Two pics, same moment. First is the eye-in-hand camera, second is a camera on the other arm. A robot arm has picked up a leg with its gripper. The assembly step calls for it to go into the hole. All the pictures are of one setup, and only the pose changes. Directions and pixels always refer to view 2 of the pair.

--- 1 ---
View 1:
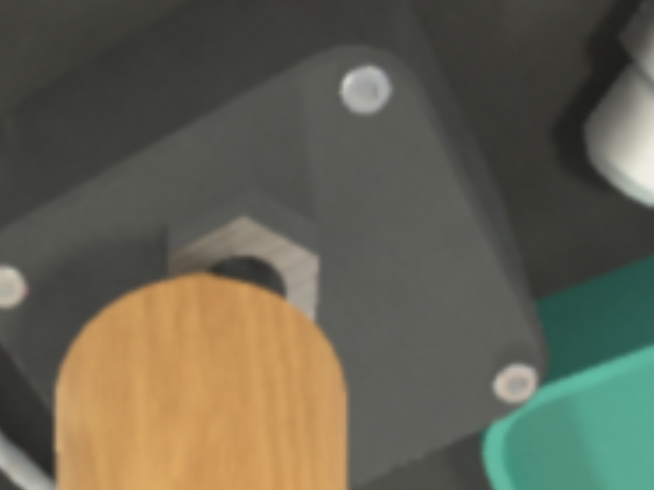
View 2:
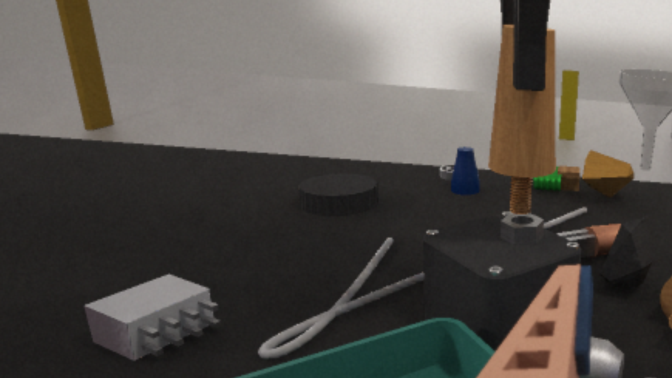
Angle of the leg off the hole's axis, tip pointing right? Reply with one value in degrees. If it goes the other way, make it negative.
-1
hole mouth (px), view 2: (522, 220)
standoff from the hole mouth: 2.5 mm

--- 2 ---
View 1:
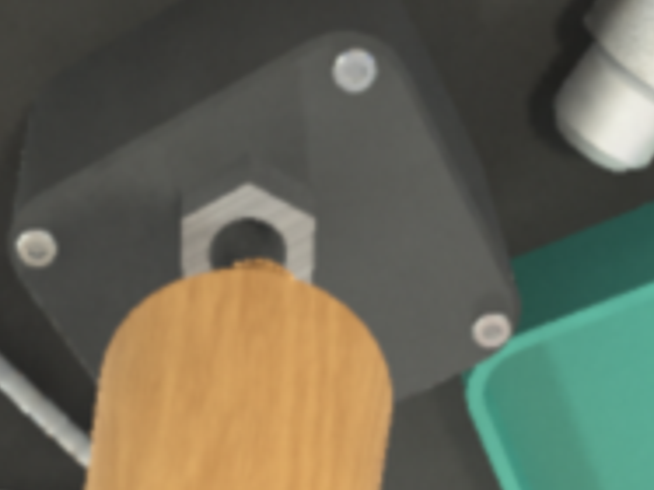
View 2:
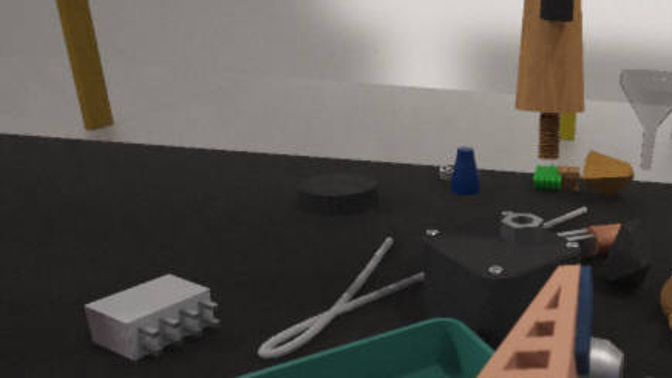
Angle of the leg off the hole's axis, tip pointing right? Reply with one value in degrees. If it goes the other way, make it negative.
1
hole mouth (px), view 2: (522, 220)
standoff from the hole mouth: 29.6 mm

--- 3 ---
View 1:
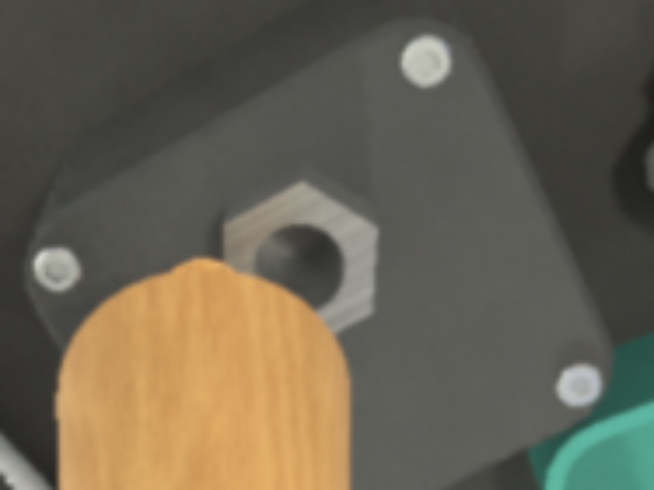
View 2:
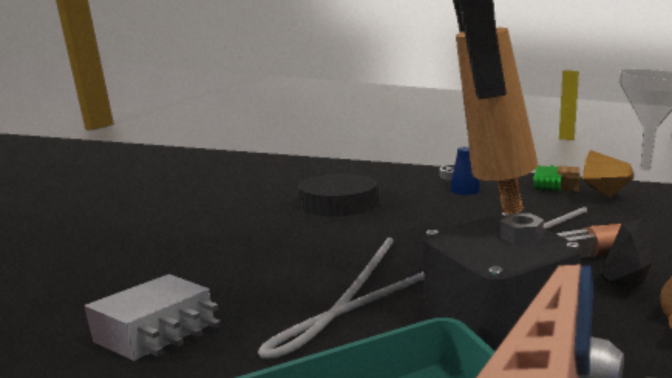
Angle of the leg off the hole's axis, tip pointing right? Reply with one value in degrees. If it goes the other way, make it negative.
10
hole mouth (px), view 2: (522, 220)
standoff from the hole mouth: 1.0 mm
